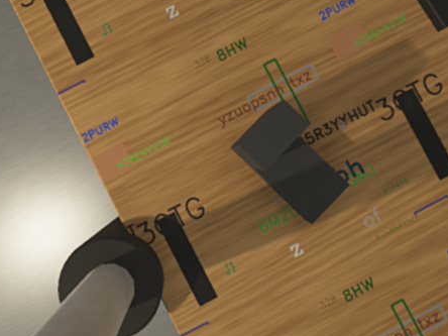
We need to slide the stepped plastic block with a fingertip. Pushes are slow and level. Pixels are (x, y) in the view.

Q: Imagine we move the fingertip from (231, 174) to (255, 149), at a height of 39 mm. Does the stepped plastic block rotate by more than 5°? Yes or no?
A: Yes
